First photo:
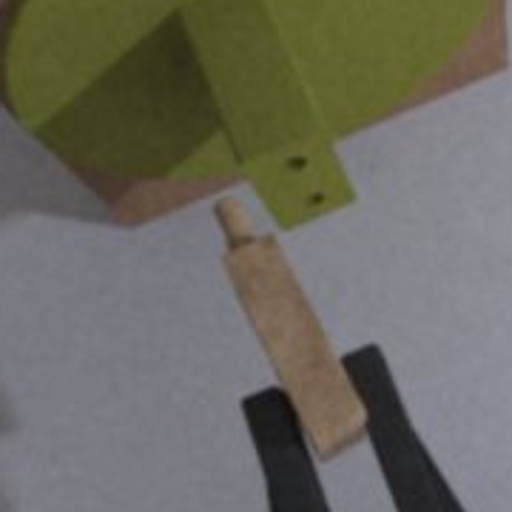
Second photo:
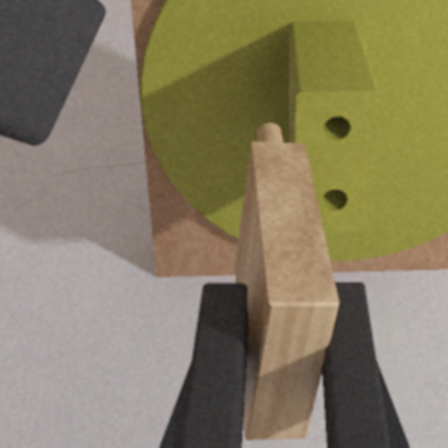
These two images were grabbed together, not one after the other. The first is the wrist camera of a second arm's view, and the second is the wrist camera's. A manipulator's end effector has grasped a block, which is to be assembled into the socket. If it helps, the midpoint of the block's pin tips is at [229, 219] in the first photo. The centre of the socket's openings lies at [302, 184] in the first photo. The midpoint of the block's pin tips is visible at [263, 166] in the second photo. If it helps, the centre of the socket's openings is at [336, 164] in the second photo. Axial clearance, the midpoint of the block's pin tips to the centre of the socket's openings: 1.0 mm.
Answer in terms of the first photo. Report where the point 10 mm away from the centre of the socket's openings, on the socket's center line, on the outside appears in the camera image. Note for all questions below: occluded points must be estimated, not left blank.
[321, 227]
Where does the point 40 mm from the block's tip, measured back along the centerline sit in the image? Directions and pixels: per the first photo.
[321, 400]
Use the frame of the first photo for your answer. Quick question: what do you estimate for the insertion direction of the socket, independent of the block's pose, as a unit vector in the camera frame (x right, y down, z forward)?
[-0.42, -0.84, 0.35]
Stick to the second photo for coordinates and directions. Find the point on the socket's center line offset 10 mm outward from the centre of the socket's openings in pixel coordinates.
[341, 193]
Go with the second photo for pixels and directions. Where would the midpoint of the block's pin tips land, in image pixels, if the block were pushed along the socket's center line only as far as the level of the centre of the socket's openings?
[263, 163]
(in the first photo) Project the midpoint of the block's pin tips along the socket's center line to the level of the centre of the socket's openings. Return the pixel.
[227, 215]
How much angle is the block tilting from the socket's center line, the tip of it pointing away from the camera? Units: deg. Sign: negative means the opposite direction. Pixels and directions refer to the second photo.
-5
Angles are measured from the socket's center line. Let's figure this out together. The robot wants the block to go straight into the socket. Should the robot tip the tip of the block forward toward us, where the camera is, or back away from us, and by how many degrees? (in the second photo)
Back away from us, 5 degrees.
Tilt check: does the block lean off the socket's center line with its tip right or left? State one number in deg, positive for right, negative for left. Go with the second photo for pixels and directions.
-4
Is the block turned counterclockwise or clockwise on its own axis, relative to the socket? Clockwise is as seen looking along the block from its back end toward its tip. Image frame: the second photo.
clockwise
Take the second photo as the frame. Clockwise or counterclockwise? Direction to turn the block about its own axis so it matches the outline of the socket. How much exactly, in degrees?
counterclockwise, 8°
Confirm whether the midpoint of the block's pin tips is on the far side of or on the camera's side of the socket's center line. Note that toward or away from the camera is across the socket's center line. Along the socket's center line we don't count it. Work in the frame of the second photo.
camera's side
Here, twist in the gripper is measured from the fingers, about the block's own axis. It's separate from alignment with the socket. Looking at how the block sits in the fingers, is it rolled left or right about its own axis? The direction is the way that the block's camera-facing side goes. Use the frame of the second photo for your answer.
right
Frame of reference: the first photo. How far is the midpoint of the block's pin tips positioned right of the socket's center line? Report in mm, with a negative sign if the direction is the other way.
-15.6
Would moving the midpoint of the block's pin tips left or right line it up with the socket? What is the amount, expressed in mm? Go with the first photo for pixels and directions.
right, 15.6 mm
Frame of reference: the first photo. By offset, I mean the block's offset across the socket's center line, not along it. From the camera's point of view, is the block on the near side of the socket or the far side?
The far side.
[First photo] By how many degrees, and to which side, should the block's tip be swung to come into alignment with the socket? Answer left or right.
5 degrees, right
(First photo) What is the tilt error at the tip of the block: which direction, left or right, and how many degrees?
Left, 5°
